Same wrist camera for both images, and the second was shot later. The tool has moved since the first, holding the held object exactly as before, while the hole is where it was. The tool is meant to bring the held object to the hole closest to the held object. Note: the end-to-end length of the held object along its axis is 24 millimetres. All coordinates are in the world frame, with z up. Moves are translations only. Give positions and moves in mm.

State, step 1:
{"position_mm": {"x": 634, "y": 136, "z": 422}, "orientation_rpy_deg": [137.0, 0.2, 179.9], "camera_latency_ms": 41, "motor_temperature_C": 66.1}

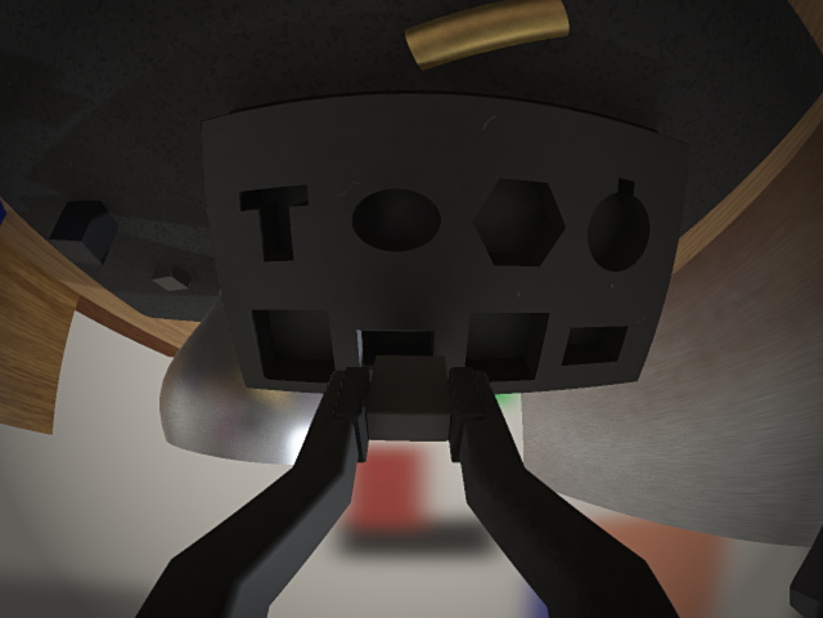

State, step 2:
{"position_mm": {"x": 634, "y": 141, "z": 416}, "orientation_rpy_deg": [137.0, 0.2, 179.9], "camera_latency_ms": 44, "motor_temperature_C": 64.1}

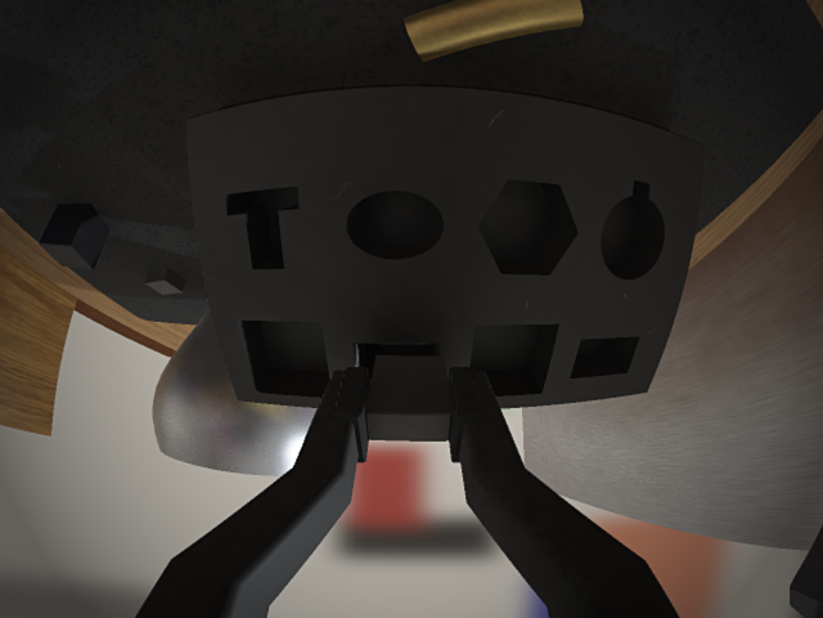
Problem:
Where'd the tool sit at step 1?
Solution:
{"x": 634, "y": 136, "z": 422}
